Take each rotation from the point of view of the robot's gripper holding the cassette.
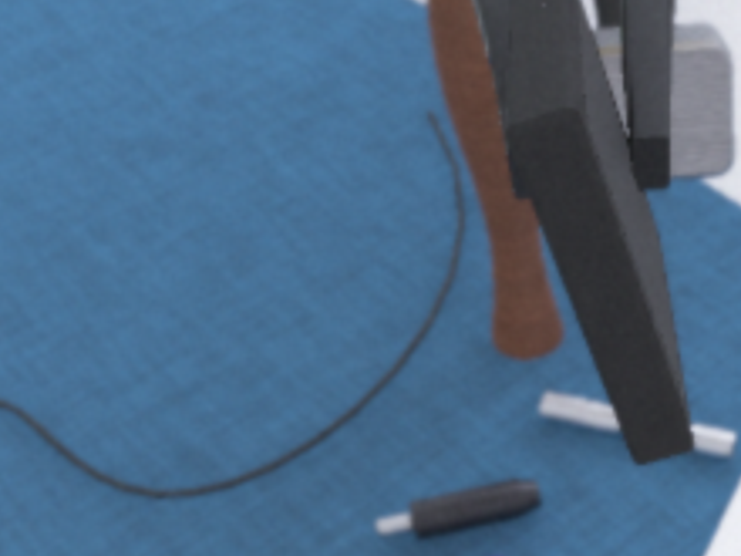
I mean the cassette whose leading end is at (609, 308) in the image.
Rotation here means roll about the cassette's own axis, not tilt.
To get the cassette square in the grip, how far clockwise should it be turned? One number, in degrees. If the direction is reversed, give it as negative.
-14
